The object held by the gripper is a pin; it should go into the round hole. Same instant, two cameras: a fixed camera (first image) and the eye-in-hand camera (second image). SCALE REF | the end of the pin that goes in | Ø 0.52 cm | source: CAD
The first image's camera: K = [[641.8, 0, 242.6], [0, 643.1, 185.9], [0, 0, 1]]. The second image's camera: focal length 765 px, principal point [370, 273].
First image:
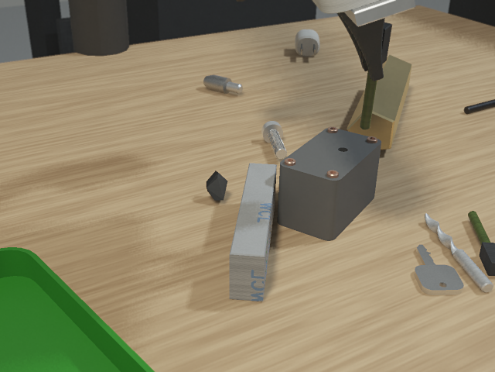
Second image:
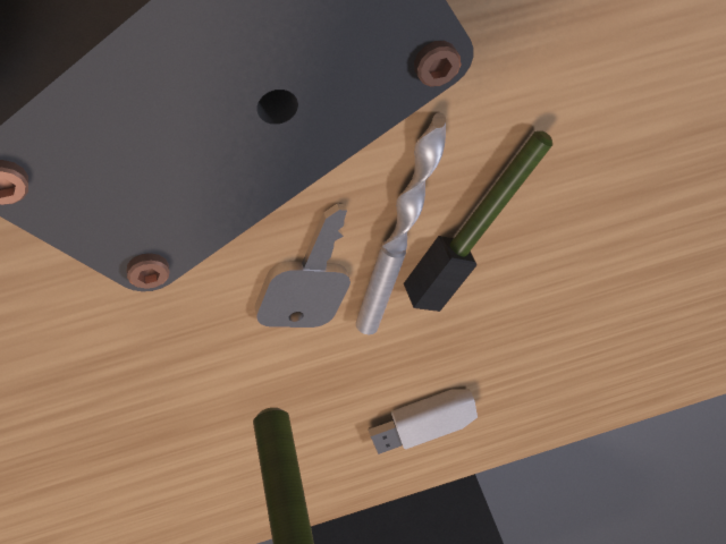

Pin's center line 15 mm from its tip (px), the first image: [368, 102]
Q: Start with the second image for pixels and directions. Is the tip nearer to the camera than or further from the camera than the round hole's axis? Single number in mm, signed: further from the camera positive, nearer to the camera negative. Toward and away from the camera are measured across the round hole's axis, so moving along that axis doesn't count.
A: 30.5
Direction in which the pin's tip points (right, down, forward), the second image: [-0.23, -0.80, 0.55]
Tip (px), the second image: [269, 412]
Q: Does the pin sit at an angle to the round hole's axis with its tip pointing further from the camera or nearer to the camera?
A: Nearer
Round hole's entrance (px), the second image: [277, 107]
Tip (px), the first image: [364, 128]
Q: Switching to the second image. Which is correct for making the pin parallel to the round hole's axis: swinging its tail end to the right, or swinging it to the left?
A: Right
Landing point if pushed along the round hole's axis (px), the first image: [359, 175]
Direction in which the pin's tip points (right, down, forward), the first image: [-0.02, 0.82, 0.58]
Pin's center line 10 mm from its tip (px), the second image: [281, 479]
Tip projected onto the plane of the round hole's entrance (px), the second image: [237, 272]
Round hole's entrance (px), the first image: [342, 149]
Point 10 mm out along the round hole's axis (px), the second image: [293, 153]
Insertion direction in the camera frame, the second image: [-0.28, -0.73, 0.63]
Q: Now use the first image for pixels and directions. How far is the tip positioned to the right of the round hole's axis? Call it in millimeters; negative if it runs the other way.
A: 10.5
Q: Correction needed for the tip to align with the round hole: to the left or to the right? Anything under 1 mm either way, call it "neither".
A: Left
